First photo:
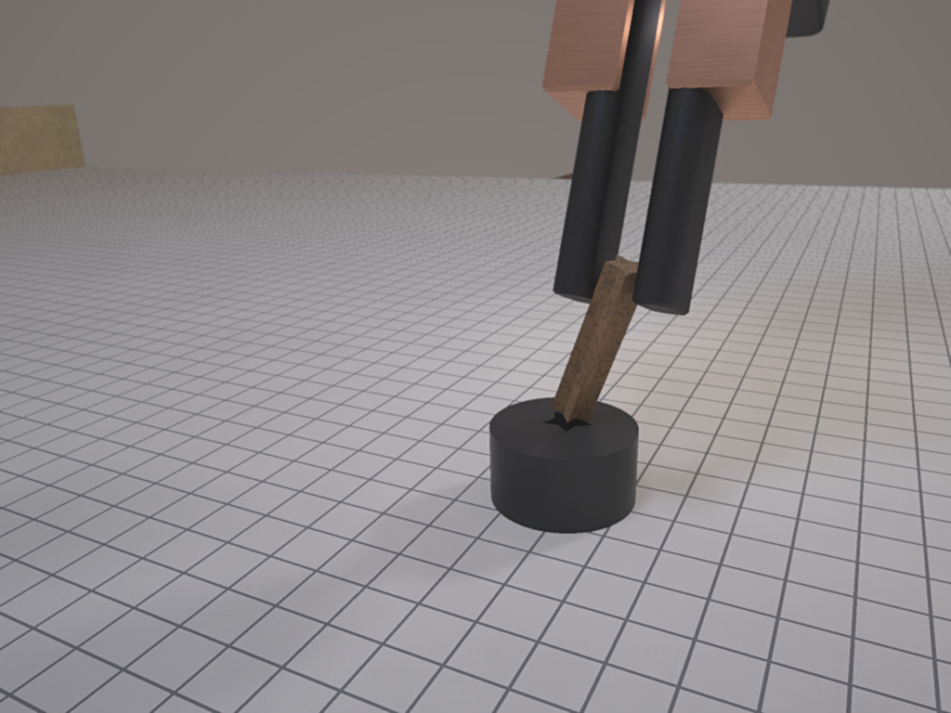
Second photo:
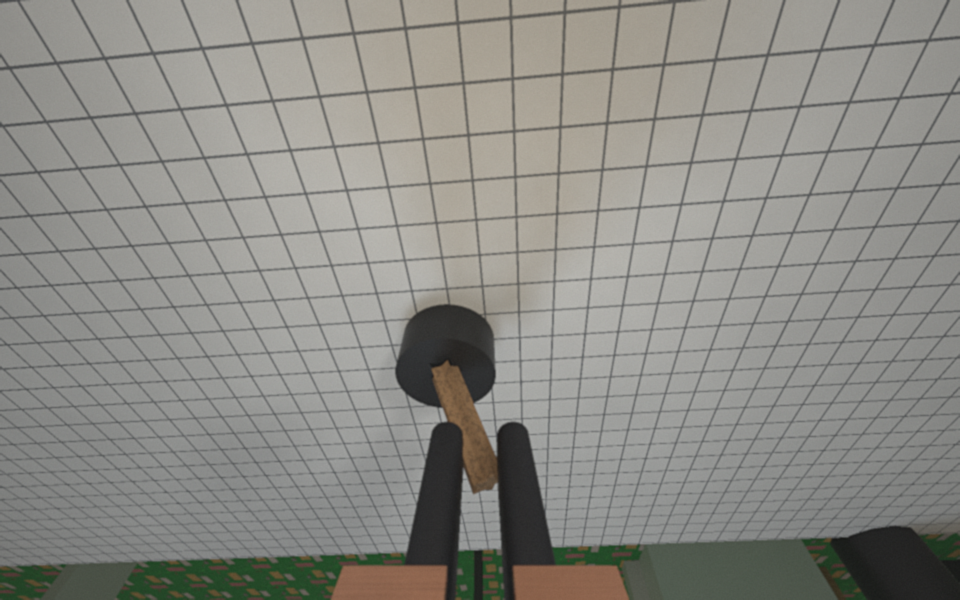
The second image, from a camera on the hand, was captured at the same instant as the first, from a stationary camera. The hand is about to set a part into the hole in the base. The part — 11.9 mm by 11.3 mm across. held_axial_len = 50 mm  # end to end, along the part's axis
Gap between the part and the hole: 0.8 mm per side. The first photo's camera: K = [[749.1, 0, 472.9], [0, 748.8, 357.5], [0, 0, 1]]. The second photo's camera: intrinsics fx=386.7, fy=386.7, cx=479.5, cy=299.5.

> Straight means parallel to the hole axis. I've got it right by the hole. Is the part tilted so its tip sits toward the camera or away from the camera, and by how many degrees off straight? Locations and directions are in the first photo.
Tip away from the camera, 14°
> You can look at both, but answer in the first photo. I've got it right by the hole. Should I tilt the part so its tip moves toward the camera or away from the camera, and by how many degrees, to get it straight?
Tip toward the camera, 14°
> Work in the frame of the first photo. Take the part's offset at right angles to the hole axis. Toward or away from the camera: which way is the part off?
Away from the camera
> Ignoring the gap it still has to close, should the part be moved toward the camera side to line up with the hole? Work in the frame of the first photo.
Yes
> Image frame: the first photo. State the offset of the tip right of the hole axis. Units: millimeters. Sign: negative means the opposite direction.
0.8
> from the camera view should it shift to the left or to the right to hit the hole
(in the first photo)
to the left
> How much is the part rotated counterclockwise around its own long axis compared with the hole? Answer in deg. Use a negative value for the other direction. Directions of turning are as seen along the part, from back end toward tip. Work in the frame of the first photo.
-3
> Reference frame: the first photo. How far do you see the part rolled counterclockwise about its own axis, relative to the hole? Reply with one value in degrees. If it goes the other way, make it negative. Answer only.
-3
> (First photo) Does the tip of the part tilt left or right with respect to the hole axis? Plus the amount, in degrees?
17 degrees left
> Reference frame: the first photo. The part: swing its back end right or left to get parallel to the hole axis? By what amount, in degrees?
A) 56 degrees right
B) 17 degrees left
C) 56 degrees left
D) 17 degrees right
B
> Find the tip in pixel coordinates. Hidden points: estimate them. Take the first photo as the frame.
[570, 411]
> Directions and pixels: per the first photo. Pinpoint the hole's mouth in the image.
[567, 420]
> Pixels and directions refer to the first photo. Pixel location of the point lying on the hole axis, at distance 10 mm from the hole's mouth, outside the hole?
[568, 389]
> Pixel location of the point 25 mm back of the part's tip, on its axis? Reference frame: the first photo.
[597, 343]
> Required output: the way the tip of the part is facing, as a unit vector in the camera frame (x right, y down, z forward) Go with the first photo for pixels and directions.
[-0.23, 0.80, 0.56]
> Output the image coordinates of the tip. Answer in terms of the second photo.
[443, 370]
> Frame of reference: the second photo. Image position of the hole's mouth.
[444, 370]
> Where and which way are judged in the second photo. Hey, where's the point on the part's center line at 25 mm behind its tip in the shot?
[462, 420]
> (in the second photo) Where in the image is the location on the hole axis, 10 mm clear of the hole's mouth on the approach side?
[442, 388]
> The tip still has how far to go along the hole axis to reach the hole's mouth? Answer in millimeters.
2.2 mm
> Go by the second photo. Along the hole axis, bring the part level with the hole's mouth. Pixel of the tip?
[443, 366]
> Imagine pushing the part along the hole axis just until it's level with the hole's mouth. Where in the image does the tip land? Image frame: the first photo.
[570, 417]
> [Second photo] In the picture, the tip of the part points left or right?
left
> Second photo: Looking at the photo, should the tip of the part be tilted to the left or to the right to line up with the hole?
To the right.
